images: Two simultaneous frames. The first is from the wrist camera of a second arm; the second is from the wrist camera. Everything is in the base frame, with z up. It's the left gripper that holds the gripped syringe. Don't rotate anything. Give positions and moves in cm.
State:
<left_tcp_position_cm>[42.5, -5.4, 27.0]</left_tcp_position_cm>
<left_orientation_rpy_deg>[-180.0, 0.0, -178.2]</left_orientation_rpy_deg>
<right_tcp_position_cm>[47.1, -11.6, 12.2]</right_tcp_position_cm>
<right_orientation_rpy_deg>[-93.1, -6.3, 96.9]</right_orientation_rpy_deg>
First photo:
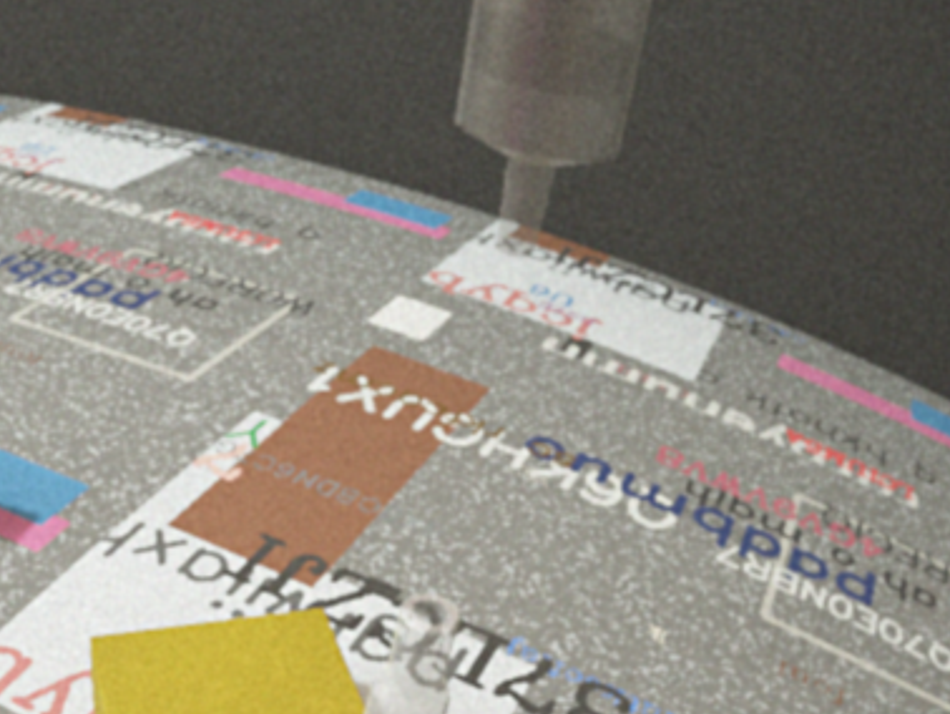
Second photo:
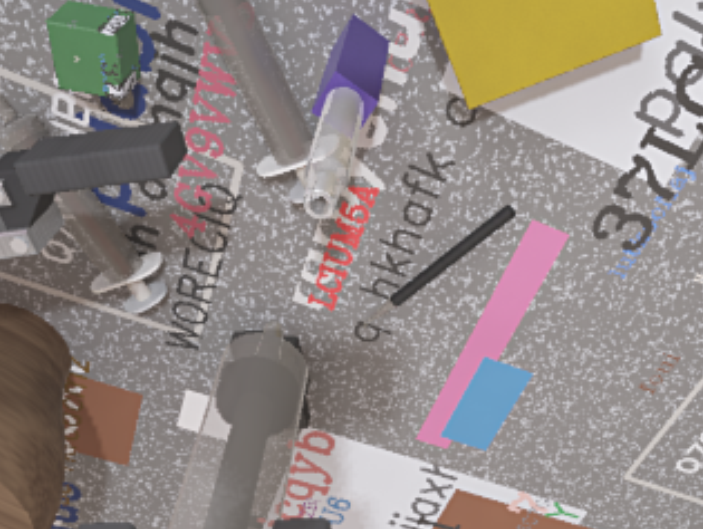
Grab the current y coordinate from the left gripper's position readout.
-5.4 cm

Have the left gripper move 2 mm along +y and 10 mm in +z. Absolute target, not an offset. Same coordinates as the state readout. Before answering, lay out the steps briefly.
Now at [42.5, -5.4, 27.0]
Move by [0.0, 0.2, 1.0]
x: 42.5 + 0.0 = 42.5
y: -5.4 + 0.2 = -5.2
z: 27.0 + 1.0 = 28.0
Answer: [42.5, -5.2, 28.0]

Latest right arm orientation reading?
[-93.1, -6.3, 96.9]

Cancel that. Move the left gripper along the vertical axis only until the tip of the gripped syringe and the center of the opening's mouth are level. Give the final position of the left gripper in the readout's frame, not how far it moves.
[42.5, -5.4, 20.7]
